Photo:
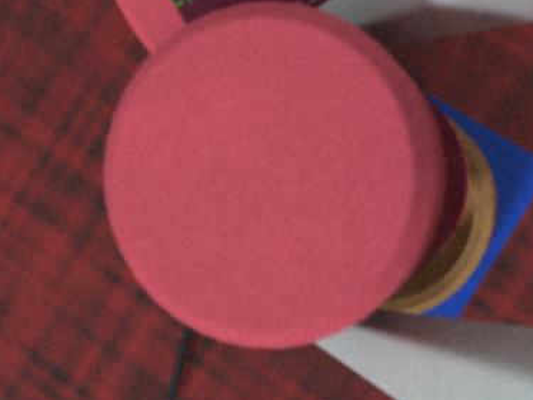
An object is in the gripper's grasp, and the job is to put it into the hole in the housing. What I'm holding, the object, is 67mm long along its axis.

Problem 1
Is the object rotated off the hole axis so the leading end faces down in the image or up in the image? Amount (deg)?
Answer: 0 degrees
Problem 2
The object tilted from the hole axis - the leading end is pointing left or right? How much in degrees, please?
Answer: 1 degree left
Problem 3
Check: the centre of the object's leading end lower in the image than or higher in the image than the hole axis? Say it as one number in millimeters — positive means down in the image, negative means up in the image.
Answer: -5.0
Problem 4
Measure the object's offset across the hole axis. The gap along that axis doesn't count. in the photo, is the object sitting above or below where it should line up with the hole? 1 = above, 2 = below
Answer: 1
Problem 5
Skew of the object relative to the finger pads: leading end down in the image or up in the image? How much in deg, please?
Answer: 0 degrees
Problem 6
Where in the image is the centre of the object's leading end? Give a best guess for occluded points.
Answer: (368, 182)
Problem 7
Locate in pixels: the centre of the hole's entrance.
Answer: (377, 208)
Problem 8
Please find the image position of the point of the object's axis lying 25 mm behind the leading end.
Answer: (340, 180)
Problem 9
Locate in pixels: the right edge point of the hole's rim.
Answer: (473, 208)
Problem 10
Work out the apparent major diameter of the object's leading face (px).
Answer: 177
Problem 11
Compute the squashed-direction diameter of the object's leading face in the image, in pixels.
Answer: 173
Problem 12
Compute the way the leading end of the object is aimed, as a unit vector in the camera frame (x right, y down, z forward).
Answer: [0.23, -0.06, 0.97]
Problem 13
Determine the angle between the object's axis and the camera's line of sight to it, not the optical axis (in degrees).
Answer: 10
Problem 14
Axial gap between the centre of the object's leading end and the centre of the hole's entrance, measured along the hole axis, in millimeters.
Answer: Can't tell exactly when looking along the axis: roughly 0 to 17 mm. A side view would help.
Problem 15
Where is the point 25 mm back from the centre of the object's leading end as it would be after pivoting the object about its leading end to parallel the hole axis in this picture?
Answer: (338, 180)
